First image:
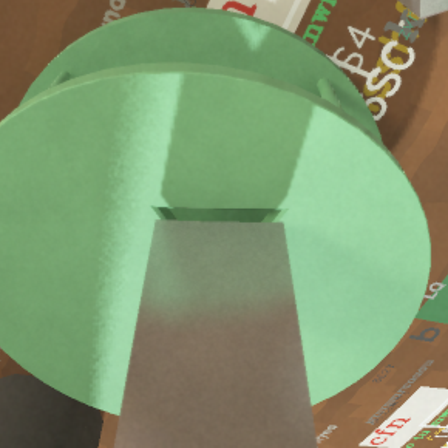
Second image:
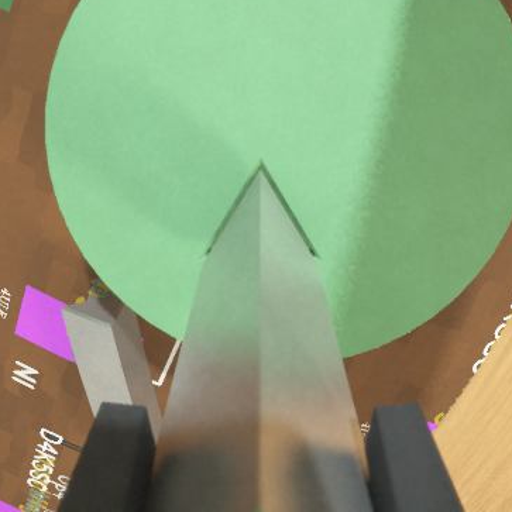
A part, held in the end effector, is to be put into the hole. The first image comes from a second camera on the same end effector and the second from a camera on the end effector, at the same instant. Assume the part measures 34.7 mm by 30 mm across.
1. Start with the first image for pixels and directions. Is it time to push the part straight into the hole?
Yes. It's lined up and straight, so guide it straight in.
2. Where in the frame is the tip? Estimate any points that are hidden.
[219, 246]
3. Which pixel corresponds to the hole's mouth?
[219, 238]
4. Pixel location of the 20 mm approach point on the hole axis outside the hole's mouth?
[218, 285]
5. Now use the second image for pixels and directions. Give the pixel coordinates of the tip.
[260, 232]
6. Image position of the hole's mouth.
[260, 228]
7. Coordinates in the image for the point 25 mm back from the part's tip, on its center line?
[260, 268]
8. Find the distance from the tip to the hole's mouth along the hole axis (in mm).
3.7 mm
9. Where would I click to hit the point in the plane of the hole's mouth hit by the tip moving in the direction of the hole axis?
[260, 228]
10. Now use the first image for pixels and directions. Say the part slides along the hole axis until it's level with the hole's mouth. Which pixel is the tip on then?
[219, 238]
